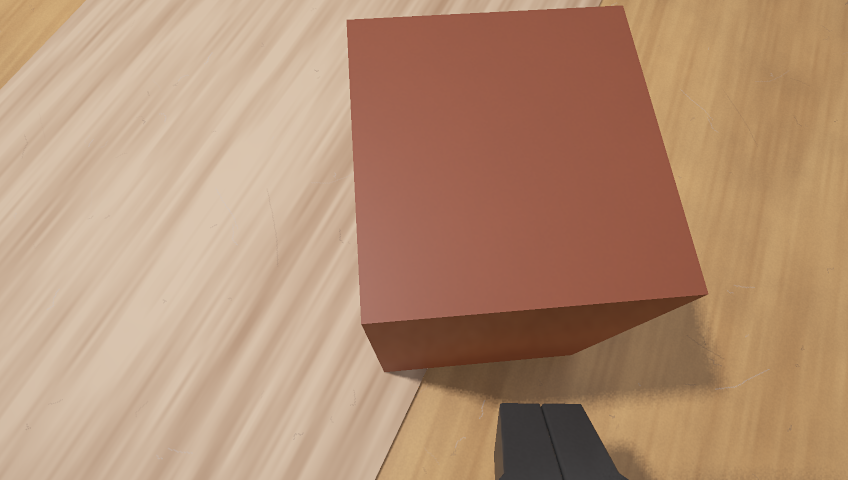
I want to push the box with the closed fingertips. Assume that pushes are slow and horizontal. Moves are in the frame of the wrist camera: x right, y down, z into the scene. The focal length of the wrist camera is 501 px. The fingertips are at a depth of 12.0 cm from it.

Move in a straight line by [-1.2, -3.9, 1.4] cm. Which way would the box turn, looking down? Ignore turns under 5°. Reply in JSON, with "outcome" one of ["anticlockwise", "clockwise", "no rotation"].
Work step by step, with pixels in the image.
The push goes from [536, 430] to [480, 266].
In the image, it goes mostly up.
The center of mass is at [482, 221]. Projected to the push's height, it's at [490, 197].
The push's line passes left of the center of mass.
Pushing up, left of the center of mass, turns it clockwise.
Answer: {"outcome": "clockwise"}

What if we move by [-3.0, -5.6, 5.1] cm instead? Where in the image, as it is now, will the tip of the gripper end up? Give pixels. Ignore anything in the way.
[415, 208]

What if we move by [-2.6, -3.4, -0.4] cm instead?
[427, 290]

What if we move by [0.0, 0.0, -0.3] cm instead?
[539, 434]

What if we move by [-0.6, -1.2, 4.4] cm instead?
[487, 341]

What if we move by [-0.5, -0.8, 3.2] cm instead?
[495, 364]

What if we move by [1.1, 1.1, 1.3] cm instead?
[567, 454]

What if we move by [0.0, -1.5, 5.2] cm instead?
[503, 329]
